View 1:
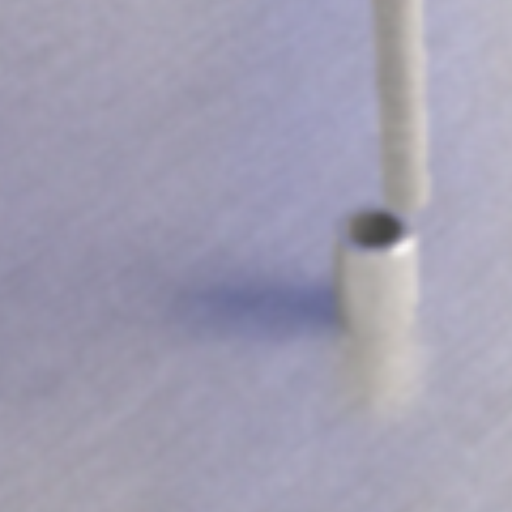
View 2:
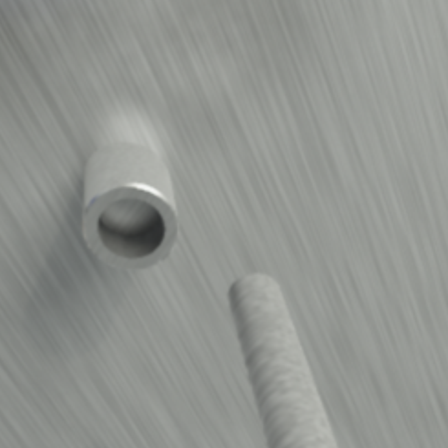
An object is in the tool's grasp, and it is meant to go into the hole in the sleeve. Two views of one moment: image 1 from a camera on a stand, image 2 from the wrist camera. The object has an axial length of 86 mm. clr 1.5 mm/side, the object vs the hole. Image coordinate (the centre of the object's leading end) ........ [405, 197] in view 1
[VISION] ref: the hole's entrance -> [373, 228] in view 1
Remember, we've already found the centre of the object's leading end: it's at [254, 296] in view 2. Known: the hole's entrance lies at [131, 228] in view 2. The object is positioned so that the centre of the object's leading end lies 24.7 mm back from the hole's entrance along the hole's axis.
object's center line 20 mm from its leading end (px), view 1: [402, 122]
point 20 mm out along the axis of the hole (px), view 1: [373, 156]
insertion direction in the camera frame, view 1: [-0.04, 0.72, 0.69]
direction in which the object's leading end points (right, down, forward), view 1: [-0.01, 0.70, 0.72]
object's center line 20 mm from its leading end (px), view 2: [273, 358]
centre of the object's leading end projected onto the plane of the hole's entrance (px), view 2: [236, 239]
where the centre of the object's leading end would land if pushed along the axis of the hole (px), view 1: [404, 287]
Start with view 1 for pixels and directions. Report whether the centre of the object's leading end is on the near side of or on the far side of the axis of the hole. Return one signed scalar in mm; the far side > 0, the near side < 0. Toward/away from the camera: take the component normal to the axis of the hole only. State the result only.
-19.1
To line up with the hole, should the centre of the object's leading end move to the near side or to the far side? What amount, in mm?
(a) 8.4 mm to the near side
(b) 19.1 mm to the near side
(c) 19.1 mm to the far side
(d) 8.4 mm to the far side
c
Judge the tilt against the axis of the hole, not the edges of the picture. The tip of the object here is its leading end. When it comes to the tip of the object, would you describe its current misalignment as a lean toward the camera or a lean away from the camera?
Away
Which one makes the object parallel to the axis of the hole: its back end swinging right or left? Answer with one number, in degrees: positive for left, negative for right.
-2
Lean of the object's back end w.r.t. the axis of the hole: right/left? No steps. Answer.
left
